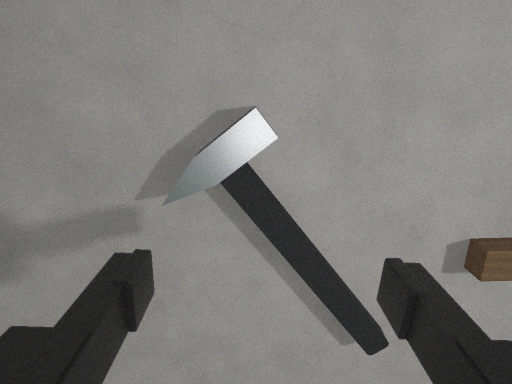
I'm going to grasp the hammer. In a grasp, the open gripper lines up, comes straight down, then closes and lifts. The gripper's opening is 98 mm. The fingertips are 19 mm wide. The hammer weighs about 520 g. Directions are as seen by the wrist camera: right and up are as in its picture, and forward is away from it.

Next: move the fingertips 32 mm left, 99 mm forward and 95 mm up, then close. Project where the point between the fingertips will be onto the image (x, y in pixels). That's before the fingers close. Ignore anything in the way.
(219, 113)

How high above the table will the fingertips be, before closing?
13 mm

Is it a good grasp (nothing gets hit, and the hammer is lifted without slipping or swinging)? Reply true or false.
false
